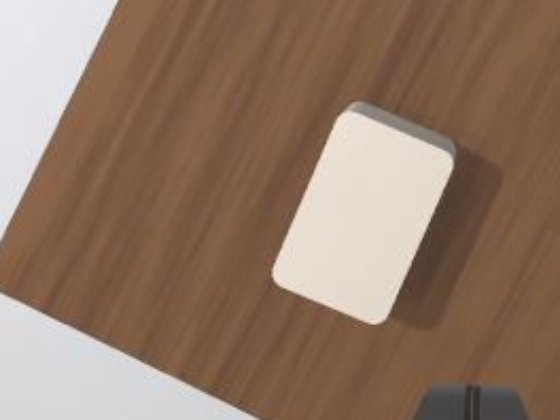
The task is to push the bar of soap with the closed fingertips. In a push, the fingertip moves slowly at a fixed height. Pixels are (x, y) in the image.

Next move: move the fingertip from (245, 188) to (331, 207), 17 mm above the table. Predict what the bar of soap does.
It slides along with almost no turn.
